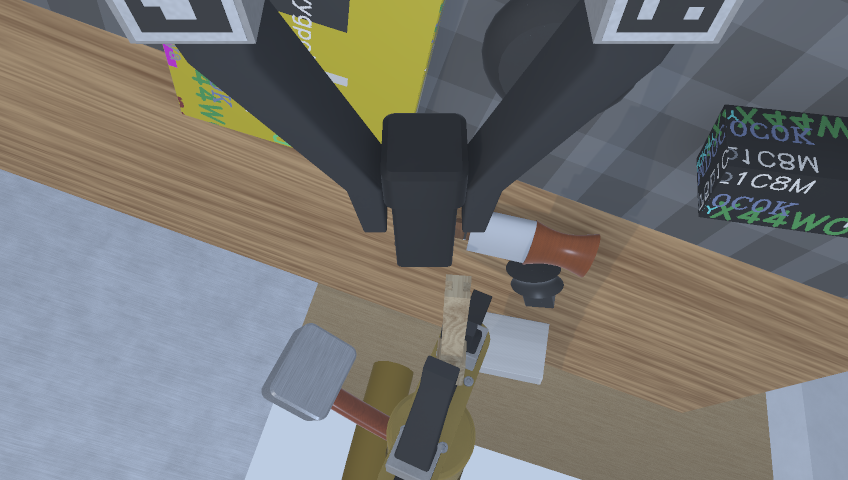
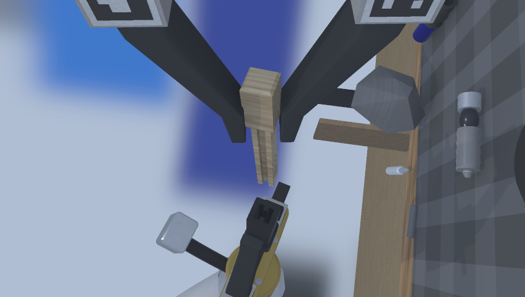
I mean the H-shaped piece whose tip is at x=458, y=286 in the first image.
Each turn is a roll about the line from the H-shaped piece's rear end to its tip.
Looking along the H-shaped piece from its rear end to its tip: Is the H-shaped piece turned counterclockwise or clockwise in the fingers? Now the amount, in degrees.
18 deg clockwise

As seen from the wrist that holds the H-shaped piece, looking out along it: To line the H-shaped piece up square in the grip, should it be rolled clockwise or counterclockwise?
Counterclockwise
